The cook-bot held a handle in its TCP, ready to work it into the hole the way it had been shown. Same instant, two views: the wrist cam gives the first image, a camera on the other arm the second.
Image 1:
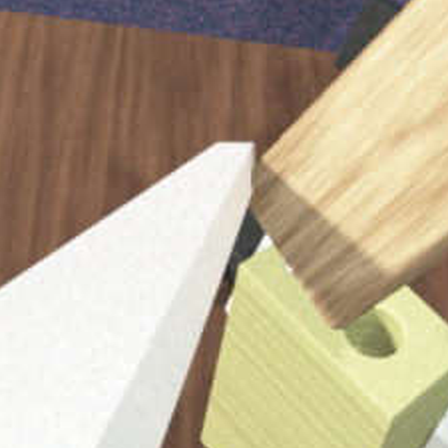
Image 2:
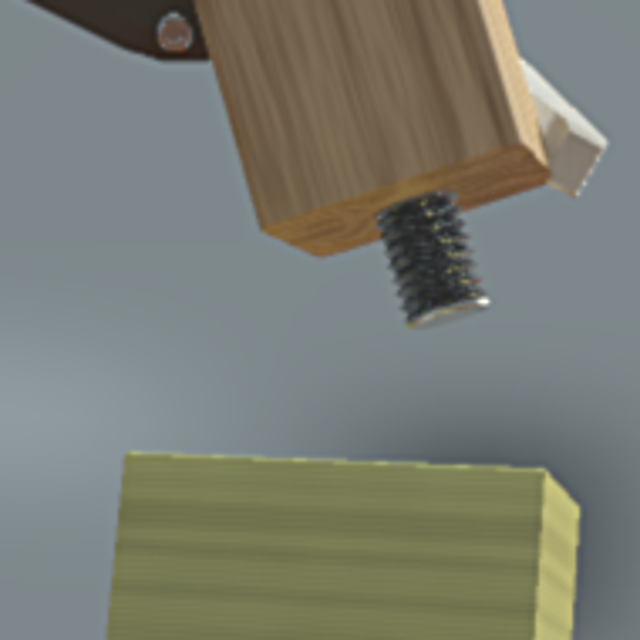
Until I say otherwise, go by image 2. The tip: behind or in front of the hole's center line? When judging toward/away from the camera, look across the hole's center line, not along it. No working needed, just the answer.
Behind
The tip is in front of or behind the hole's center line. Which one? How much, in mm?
8 mm behind
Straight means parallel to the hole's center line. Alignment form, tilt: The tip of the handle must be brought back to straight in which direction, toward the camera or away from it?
The tip must be brought back 4° toward the camera.
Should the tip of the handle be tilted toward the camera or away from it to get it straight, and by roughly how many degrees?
Toward the camera, 4°
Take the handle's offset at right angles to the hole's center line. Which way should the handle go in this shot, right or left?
It should go left.
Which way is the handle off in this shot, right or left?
It's off to the right.
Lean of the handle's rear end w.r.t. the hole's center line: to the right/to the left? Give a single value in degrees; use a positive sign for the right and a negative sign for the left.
-21
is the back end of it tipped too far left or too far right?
left
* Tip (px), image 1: (303, 258)
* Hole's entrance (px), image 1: (376, 330)
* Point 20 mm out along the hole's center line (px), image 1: (404, 247)
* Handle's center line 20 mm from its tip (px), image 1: (376, 190)
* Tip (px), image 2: (448, 318)
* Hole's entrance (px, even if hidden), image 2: (300, 477)
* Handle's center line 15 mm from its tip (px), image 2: (400, 157)
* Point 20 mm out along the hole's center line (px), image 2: (320, 244)
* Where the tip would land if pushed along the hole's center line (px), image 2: (434, 502)
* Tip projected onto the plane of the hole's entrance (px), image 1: (284, 326)
